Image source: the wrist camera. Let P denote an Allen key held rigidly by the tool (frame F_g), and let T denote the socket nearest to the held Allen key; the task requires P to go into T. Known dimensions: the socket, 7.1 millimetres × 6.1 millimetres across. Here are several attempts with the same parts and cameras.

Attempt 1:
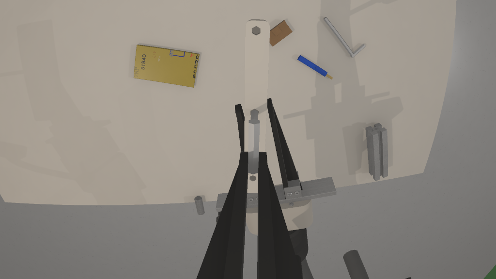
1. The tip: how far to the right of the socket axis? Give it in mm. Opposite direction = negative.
0.0

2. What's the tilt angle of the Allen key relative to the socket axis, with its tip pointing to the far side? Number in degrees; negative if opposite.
0.0

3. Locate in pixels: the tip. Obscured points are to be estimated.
[254, 113]

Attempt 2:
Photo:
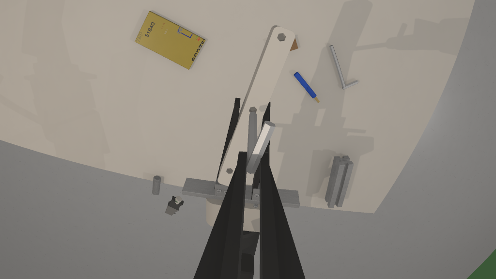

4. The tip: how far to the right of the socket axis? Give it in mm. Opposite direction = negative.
0.0

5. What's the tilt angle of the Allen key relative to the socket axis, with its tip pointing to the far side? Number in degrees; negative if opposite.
0.0

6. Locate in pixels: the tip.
[253, 114]

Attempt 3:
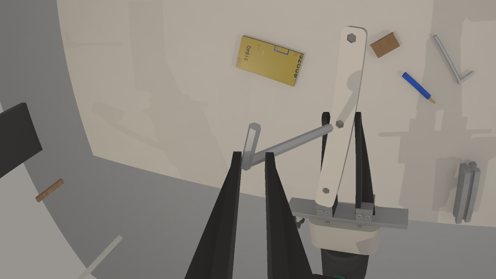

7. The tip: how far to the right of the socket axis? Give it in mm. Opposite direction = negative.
-5.4

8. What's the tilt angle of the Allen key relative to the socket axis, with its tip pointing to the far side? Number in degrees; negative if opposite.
-7.1

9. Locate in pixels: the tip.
[330, 127]

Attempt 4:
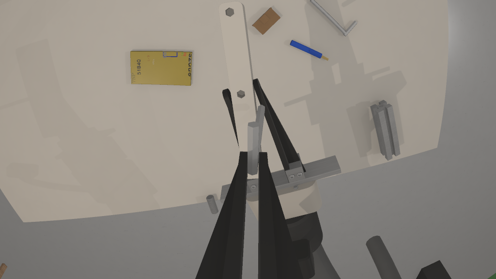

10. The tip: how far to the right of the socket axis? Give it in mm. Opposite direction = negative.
17.2

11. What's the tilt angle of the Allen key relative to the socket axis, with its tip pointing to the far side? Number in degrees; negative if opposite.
-4.4

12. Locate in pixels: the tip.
[261, 108]

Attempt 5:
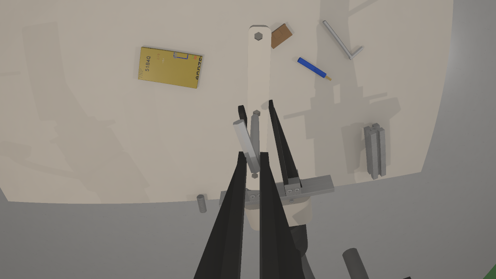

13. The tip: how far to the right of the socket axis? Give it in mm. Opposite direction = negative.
-1.3

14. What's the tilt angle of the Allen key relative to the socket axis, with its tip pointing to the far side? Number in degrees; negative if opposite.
3.1

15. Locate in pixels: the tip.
[255, 117]

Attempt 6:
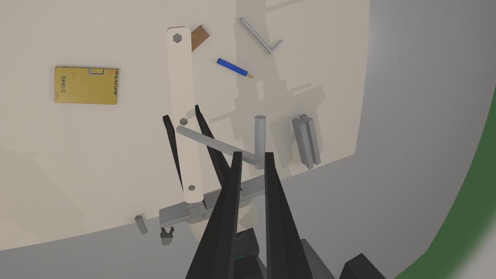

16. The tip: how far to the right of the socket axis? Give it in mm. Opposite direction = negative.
-4.5

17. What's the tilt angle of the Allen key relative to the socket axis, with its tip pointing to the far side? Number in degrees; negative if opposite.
0.7

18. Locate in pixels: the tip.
[179, 129]

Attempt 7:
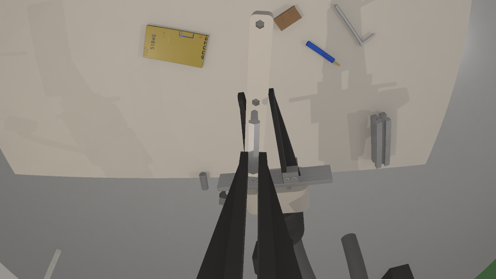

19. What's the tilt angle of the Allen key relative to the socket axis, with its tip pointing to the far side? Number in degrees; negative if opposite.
6.2

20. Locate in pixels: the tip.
[254, 113]

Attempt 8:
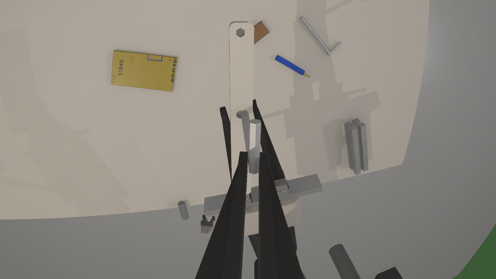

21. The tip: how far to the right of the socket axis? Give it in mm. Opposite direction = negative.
3.4

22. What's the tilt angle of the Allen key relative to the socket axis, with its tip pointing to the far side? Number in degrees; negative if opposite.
0.0

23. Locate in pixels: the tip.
[244, 113]
